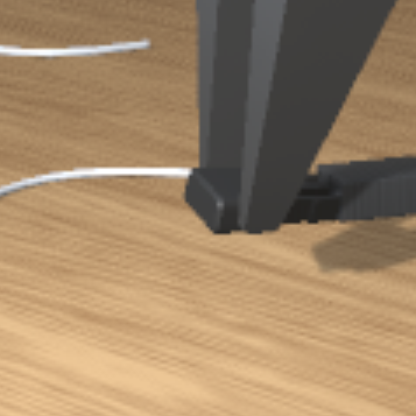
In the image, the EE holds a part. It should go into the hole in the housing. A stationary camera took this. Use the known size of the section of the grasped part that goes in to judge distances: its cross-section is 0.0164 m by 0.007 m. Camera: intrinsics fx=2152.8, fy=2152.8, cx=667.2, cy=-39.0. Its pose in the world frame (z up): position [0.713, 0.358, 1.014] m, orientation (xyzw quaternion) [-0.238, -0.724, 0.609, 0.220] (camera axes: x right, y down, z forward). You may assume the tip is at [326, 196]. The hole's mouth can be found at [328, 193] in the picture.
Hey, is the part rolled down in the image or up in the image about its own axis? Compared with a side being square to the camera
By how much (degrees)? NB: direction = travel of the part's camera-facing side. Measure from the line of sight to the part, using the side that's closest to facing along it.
Down, 27.5°

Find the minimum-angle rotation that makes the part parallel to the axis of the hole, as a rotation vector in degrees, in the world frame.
[1, 6, -9]

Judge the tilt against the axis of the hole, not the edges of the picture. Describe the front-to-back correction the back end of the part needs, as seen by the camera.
Leaning away from the camera

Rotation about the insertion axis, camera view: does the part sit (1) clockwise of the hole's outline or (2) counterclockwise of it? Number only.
1

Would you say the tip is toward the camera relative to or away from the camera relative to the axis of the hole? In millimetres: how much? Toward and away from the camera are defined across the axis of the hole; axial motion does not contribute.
Hard to tell from this view: somewhere between 10 mm toward and 2 mm away. A closer look or another angle would help.

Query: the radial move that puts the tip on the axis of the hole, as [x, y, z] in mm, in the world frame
[-0.4, -2.4, 0.1]

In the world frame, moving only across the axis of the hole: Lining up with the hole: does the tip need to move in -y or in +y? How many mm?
-y, 2 mm

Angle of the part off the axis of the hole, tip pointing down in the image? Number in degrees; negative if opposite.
+3.7

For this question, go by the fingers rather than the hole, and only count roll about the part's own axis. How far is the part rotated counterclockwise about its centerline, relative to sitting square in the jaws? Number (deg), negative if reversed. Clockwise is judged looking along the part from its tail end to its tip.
0.0
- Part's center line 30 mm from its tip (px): [220, 200]
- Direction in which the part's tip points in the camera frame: [0.79, 0.04, 0.61]
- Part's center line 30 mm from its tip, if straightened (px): [213, 208]
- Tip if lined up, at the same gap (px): [323, 194]
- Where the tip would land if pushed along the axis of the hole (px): [331, 196]
